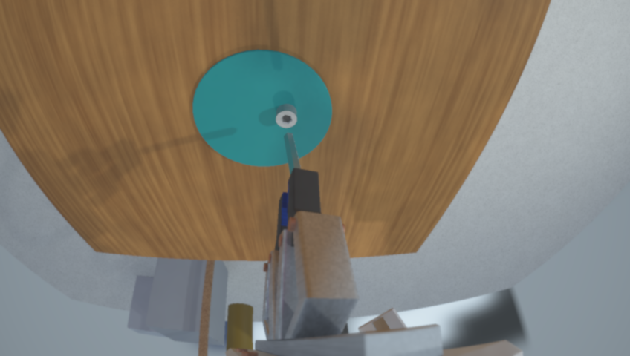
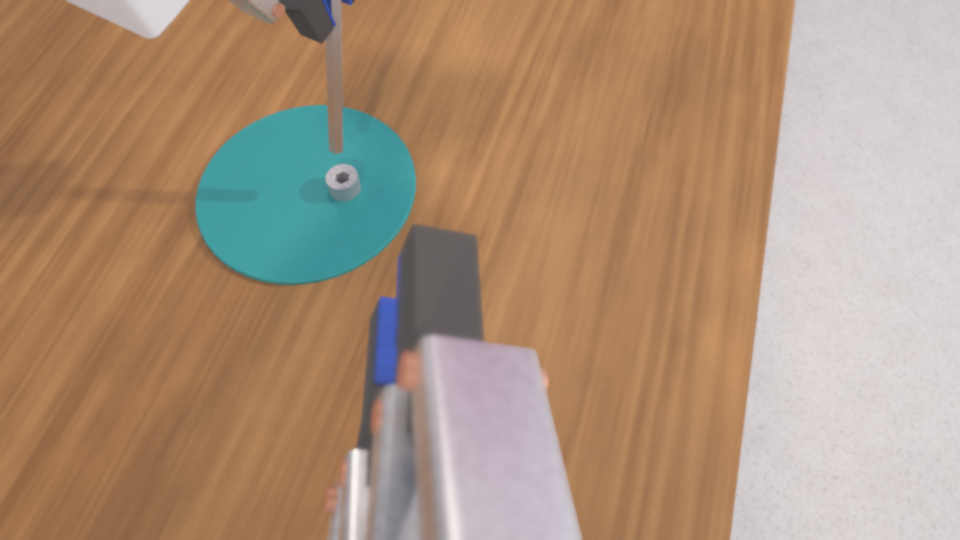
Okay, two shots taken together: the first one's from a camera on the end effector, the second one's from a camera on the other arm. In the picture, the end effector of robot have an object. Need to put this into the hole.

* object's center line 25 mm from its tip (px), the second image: (335, 101)
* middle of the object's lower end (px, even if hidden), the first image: (288, 136)
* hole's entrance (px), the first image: (286, 119)
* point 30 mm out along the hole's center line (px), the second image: (327, 133)
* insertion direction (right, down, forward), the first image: [-0.08, -0.75, 0.66]
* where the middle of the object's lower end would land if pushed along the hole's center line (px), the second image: (344, 177)
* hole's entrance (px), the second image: (341, 176)
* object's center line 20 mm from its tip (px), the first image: (291, 150)
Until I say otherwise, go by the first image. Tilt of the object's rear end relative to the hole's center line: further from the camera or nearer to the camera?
nearer
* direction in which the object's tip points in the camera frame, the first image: [-0.18, -0.54, 0.82]
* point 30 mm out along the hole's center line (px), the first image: (286, 147)
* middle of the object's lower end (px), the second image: (336, 149)
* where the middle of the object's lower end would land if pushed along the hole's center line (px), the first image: (288, 119)
